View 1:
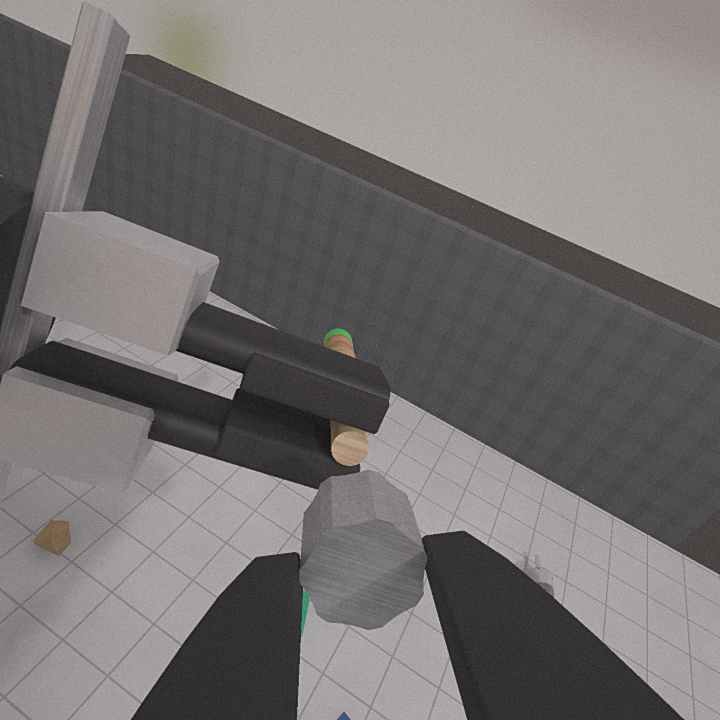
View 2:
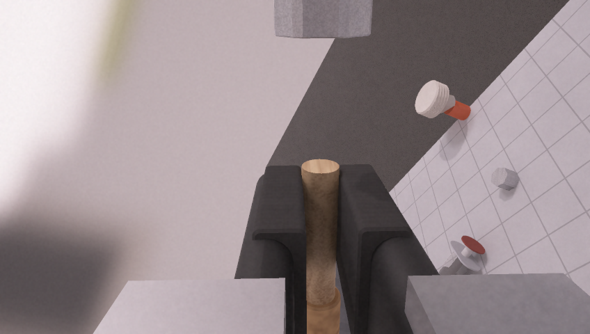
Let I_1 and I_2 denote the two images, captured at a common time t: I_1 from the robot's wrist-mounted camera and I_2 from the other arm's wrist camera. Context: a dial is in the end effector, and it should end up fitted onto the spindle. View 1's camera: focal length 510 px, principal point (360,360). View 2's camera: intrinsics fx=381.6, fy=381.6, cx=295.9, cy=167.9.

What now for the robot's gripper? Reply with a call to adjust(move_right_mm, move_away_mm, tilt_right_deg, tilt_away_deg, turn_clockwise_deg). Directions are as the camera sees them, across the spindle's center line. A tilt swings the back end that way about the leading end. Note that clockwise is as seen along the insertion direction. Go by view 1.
adjust(0.0, 0.0, 0, 0, 0)
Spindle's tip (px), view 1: (350,448)
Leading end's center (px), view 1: (358,518)
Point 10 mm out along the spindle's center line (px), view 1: (352,468)
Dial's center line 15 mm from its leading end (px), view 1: (364,573)
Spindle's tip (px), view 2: (320,165)
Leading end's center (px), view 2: (322,35)
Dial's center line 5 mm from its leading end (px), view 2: (322,9)
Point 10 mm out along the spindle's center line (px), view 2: (320,125)
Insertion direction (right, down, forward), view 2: [0.01, 0.92, 0.39]
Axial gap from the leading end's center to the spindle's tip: 29 mm
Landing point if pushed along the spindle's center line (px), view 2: (320,165)
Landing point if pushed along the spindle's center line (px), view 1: (350,448)
